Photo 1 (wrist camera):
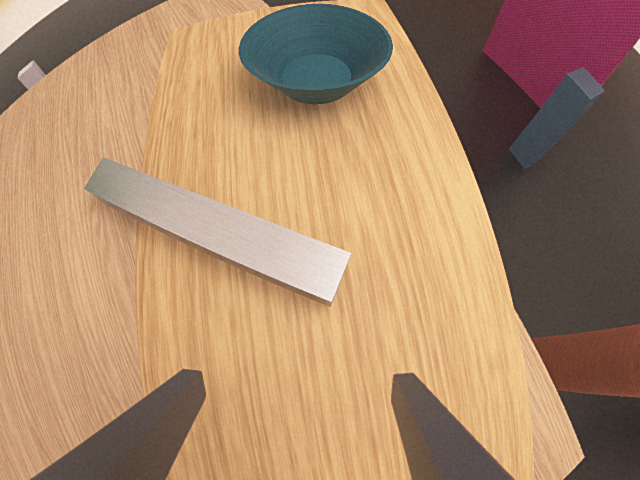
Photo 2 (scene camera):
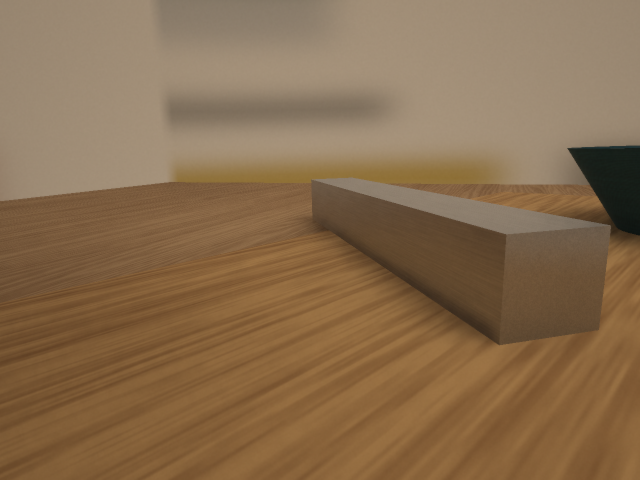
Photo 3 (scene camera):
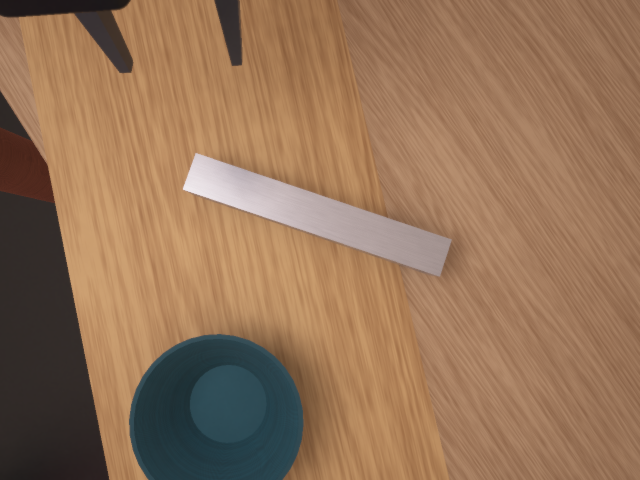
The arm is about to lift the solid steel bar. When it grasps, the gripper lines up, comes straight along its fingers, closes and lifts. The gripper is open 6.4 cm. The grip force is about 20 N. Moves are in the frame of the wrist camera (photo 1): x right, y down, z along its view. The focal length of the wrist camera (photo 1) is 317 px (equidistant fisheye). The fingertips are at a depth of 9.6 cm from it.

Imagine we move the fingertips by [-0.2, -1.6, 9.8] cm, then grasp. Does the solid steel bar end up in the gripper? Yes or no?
No

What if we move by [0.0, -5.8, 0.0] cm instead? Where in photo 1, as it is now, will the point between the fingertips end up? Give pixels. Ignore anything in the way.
[293, 209]

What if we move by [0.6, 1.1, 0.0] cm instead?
[313, 416]

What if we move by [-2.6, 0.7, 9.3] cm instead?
[265, 329]

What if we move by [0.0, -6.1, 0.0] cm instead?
[293, 200]

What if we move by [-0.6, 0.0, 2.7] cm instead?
[286, 358]

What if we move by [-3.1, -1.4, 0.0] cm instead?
[201, 346]

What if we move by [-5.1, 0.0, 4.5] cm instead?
[199, 340]

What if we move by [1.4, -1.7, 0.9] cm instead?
[337, 333]
